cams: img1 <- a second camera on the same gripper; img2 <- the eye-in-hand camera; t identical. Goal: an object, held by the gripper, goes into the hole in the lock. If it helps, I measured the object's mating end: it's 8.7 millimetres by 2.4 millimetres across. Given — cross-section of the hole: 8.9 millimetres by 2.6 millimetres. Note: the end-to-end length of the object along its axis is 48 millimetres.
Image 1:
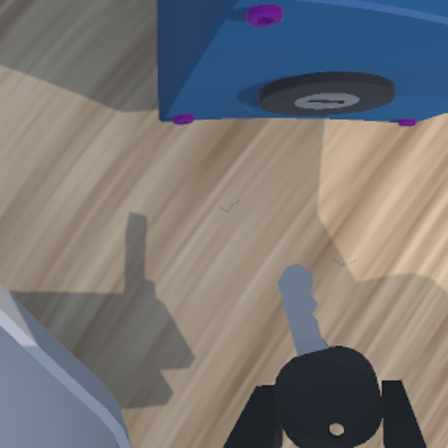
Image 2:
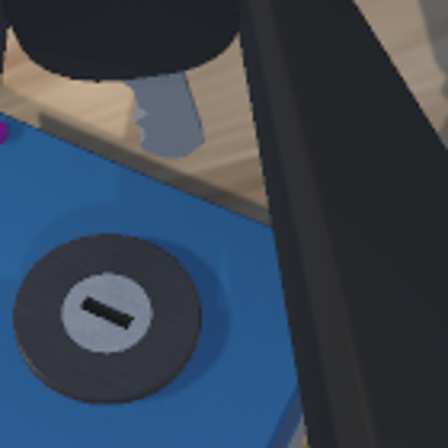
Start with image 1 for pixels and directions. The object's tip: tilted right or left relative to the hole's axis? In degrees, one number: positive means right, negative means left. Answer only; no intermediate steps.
-10.7
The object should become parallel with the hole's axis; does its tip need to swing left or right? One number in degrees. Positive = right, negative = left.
+10.7
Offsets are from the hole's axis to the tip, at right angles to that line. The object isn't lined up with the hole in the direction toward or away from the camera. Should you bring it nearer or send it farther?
Nearer
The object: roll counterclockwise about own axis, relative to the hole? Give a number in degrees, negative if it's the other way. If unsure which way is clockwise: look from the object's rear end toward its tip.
+28.7
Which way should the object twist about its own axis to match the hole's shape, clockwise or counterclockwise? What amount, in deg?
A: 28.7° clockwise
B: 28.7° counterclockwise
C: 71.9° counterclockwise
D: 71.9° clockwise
A
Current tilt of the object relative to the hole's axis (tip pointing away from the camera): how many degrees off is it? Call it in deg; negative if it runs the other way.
+6.1
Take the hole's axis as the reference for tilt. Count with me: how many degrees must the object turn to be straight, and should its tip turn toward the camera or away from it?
6.1 degrees, toward the camera.
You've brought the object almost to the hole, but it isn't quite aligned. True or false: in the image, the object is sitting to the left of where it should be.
True
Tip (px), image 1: (292,265)
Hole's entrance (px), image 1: (326,101)
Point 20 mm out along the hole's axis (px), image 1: (331,184)
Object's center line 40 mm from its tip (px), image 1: (334,420)
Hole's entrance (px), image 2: (106,312)
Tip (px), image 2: (176,150)
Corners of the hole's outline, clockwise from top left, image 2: (86,295), (134,317), (127,330), (79,307)
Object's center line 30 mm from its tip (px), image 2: (131,28)
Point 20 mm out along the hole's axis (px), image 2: (102,255)
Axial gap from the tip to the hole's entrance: 38.5 mm
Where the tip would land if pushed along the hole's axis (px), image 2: (172,278)
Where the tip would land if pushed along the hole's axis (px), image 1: (282,111)
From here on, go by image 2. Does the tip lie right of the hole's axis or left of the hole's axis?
Right
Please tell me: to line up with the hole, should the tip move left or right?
Left
